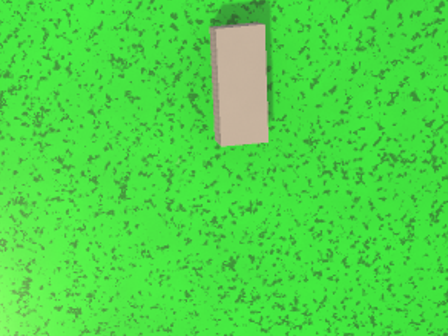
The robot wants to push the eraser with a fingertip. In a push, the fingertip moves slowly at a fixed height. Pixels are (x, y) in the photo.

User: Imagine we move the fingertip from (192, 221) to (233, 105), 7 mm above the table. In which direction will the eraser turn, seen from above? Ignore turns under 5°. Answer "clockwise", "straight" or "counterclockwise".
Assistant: straight
